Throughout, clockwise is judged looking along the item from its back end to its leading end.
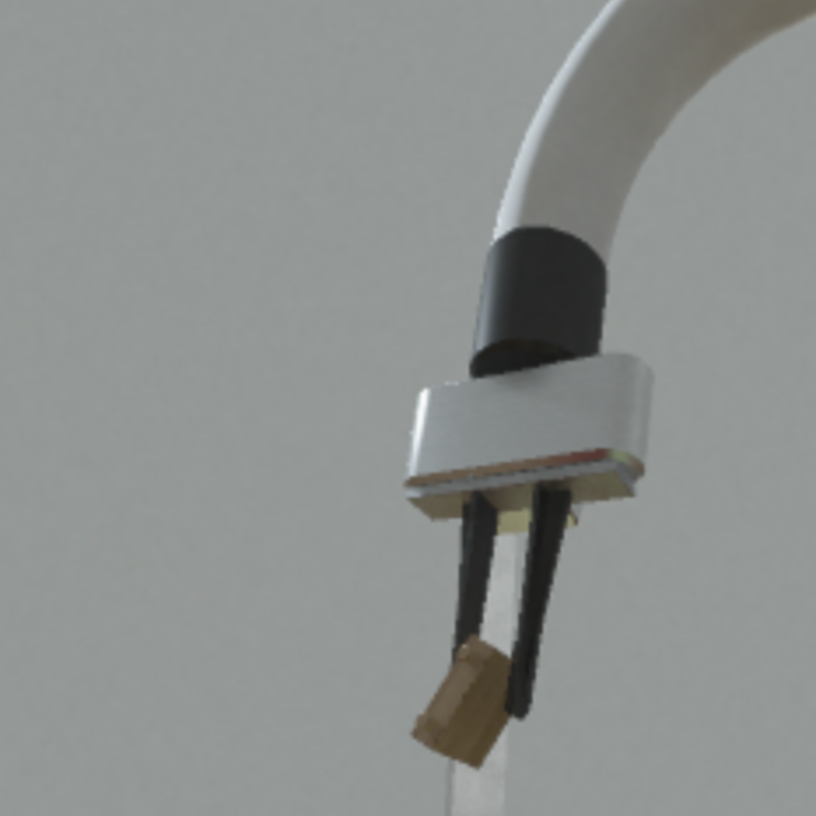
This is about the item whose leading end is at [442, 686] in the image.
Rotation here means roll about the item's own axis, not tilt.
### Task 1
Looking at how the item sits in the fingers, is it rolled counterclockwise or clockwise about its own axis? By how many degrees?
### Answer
counterclockwise, 28°

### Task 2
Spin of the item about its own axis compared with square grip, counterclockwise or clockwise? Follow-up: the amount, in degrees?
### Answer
counterclockwise, 28°
